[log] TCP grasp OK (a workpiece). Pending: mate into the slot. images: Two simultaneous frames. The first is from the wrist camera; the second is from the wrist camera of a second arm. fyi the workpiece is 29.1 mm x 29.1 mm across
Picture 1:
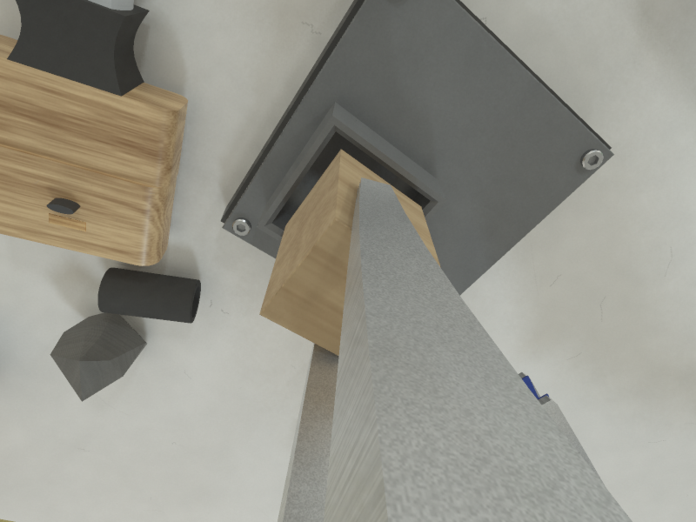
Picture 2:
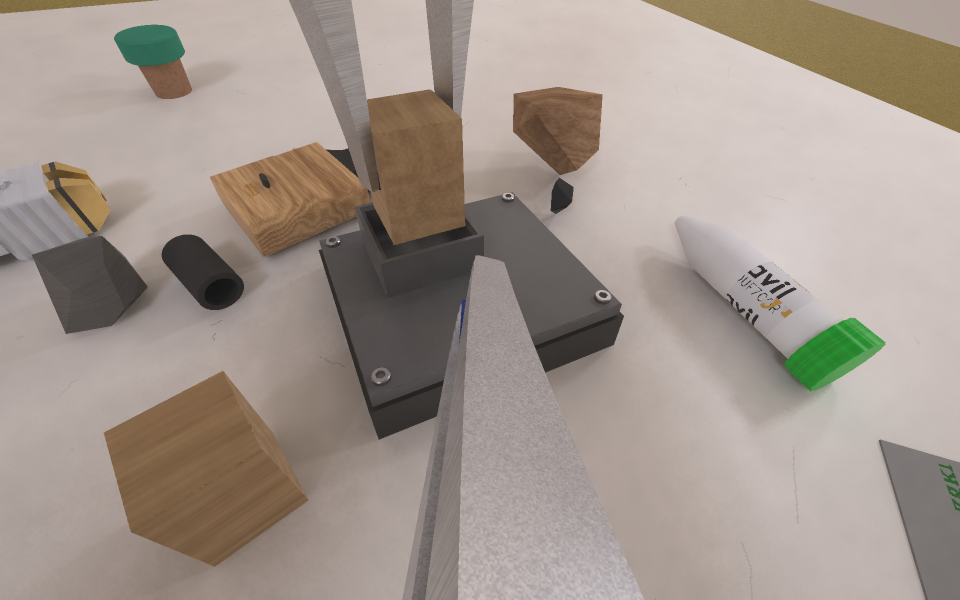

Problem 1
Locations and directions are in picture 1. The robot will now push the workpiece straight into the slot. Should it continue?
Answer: Yes. It's lined up and straight, so slide it straight in.
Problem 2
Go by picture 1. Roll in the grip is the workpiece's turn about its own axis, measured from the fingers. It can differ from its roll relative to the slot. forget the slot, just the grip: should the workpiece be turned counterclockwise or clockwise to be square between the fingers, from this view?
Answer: counterclockwise
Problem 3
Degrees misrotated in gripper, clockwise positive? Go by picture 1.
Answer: +21°
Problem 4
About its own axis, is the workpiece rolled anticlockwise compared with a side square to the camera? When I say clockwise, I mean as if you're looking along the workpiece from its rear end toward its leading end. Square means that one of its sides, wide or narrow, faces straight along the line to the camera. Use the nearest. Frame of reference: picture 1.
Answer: no
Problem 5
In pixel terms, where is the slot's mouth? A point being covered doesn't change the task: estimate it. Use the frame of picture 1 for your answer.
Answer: (349,214)
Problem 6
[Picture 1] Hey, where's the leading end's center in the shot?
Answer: (352,215)
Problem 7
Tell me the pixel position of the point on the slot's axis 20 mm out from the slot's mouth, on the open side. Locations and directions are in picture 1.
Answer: (349,247)
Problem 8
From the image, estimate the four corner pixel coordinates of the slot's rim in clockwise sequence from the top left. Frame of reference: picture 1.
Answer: (335,132), (431,202), (361,280), (270,225)
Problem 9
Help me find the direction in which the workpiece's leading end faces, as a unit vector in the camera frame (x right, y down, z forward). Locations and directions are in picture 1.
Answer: [0.00, -0.54, 0.84]
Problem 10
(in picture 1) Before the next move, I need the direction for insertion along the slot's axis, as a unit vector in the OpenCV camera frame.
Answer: [0.00, -0.54, 0.84]
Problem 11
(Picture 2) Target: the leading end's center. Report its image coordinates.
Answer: (418,216)
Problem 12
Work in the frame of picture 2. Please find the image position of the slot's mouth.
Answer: (416,220)
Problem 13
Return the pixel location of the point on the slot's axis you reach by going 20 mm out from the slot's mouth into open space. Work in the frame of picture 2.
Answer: (410,175)
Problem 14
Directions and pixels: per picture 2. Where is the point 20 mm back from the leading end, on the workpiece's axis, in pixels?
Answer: (412,171)
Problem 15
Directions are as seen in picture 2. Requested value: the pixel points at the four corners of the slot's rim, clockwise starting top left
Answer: (363,208), (441,190), (473,232), (386,256)
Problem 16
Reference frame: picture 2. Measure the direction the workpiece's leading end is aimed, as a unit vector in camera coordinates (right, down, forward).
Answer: [0.00, 0.71, 0.71]
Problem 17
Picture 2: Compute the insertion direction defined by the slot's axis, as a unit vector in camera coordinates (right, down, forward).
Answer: [0.00, 0.71, 0.71]
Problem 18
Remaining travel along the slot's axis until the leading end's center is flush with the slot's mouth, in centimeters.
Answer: 0.2 cm
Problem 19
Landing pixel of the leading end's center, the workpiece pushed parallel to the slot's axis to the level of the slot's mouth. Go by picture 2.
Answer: (418,220)
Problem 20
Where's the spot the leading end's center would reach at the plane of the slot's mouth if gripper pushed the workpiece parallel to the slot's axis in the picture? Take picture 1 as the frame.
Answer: (352,212)
